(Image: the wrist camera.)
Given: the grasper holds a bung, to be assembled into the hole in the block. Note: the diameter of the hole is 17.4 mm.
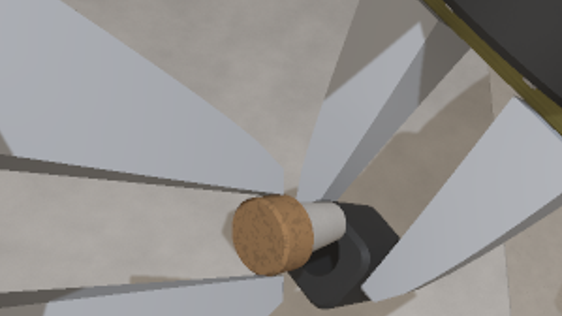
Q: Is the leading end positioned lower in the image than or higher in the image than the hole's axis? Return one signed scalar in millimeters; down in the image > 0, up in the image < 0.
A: -10.5

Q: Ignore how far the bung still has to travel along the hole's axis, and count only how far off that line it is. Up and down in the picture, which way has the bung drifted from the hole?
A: Up

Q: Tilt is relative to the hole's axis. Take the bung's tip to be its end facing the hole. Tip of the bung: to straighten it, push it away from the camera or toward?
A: Away

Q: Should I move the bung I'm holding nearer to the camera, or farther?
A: I should move it farther.

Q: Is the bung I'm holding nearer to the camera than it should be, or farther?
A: It's nearer than it should be.

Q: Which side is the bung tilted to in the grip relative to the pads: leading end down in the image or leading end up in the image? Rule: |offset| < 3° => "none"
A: Up

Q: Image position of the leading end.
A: [330, 221]

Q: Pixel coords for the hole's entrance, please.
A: [318, 251]

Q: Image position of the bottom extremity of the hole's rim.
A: [318, 276]

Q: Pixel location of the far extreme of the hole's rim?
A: [298, 251]

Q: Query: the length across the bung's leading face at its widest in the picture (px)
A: 39 px

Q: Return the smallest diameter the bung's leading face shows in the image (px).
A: 29 px

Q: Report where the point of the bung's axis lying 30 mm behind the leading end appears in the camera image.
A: [263, 236]

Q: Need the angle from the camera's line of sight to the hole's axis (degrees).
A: 34.6°

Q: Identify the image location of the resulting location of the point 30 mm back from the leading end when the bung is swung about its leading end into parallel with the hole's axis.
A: [273, 218]

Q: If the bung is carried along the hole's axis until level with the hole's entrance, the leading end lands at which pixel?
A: [333, 221]
